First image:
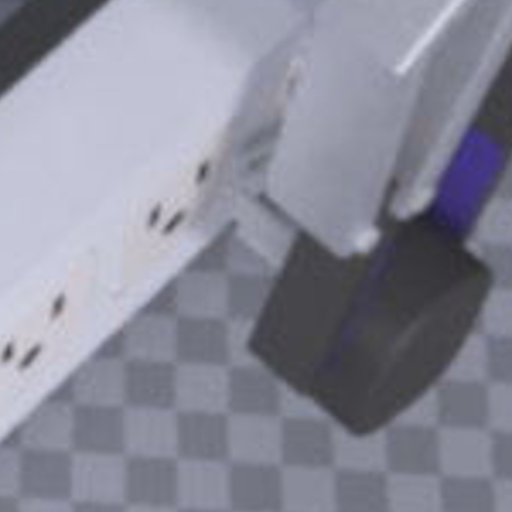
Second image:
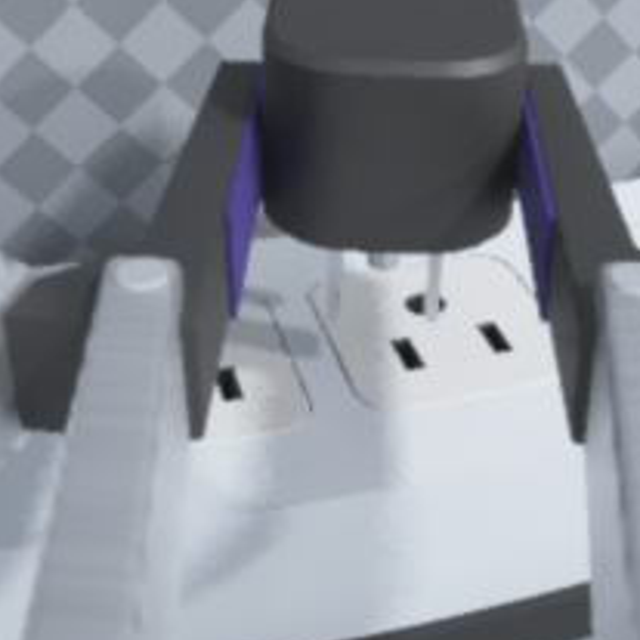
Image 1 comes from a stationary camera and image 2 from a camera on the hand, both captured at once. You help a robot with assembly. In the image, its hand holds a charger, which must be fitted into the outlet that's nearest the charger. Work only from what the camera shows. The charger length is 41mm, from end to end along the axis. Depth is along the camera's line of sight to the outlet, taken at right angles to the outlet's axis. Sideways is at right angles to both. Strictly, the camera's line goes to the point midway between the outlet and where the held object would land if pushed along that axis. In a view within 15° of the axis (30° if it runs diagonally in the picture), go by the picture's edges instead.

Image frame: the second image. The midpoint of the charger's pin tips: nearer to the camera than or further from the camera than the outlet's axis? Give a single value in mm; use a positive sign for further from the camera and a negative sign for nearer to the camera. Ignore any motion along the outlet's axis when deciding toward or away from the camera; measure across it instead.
-4.9
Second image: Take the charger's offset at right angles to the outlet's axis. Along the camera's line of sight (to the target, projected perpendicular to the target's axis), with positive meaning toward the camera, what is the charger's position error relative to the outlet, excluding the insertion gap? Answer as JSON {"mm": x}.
{"mm": 4.9}
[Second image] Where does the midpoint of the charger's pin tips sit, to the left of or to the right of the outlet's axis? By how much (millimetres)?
7.8 mm left
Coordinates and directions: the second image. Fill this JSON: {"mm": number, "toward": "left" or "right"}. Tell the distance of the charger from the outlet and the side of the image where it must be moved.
{"mm": 7.8, "toward": "right"}
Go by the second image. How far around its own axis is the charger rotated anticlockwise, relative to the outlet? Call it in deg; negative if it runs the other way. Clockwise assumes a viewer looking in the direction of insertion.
-18
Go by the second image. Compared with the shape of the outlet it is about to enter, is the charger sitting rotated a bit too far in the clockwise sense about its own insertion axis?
Yes
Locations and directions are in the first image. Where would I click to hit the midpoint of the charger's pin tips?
(251, 204)
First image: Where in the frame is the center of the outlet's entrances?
(176, 207)
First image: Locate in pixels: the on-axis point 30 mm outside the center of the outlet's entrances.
(305, 318)
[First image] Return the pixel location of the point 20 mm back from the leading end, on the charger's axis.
(336, 278)
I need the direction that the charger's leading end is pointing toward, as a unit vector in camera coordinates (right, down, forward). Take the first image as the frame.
[-0.66, -0.56, 0.50]
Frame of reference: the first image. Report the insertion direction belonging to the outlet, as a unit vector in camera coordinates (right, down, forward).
[-0.68, -0.56, 0.46]
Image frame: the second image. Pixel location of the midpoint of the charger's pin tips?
(382, 287)
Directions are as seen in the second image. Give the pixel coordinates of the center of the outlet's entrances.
(439, 325)
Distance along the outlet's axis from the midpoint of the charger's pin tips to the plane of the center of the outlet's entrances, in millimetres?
9.5 mm
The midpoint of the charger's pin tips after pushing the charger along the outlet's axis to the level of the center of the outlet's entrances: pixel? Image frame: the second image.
(382, 345)
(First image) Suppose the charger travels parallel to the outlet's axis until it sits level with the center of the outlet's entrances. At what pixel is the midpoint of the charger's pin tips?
(211, 170)
